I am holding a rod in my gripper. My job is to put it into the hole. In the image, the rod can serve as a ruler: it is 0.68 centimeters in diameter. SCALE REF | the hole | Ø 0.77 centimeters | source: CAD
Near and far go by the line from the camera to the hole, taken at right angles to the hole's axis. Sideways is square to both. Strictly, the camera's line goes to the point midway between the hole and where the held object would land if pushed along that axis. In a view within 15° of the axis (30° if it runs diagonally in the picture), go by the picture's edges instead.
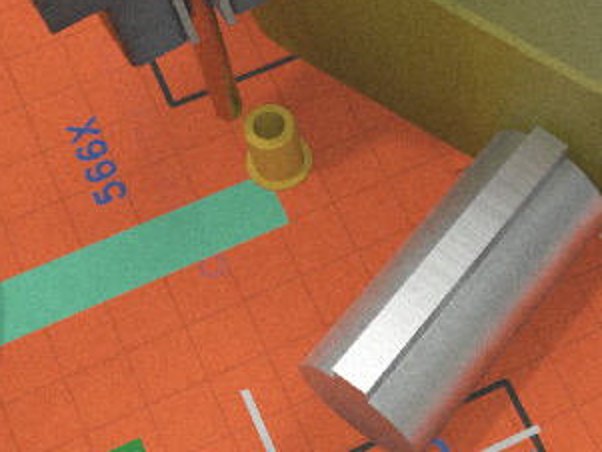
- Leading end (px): x=229, y=108
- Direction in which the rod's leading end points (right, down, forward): [-0.09, 0.34, 0.94]
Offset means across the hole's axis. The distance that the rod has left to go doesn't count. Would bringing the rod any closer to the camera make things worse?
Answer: No
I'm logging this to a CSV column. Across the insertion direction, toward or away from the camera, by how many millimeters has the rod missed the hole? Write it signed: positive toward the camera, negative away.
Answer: -5.6
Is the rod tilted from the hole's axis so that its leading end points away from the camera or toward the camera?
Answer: Away
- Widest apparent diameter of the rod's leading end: 29 px
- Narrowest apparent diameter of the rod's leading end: 25 px
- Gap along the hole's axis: 3.2 mm
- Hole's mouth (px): x=268, y=125
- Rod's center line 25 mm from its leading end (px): x=214, y=61
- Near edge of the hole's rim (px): x=273, y=138
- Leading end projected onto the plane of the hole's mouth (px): x=231, y=115
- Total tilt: 5.3°
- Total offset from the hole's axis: 9.5 mm
